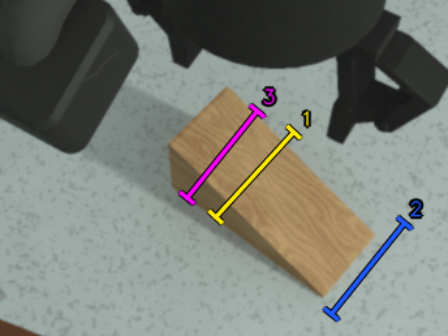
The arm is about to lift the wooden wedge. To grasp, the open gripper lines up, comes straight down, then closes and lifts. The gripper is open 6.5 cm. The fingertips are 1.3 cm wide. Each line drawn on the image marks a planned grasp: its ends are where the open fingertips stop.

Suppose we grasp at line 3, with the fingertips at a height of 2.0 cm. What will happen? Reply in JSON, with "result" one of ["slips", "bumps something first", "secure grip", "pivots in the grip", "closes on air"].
{"result": "secure grip"}
